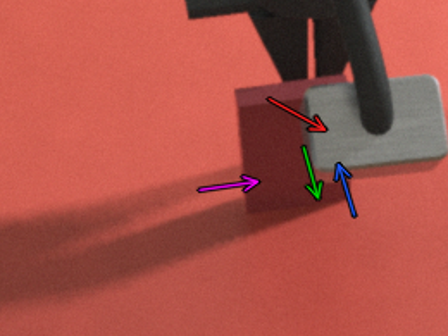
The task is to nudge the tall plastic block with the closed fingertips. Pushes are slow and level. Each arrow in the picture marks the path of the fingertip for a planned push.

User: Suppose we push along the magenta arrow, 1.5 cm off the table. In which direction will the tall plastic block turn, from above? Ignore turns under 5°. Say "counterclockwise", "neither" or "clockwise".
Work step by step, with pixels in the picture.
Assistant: The push goes from [199, 190] to [257, 181].
In the picture, it goes mostly right.
The center of mass is at [294, 146]. Projected to the push's height, it's at [296, 176].
The push's line passes through the center of mass.
Pushing right, through the center of mass, slides it with almost no turn.
Answer: neither
